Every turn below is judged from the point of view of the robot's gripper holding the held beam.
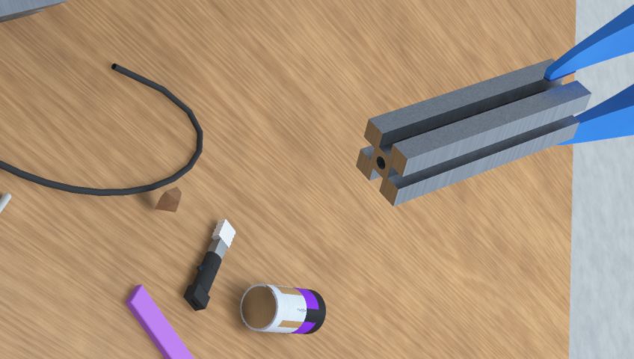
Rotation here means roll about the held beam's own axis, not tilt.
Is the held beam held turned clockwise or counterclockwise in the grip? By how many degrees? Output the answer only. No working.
12° counterclockwise
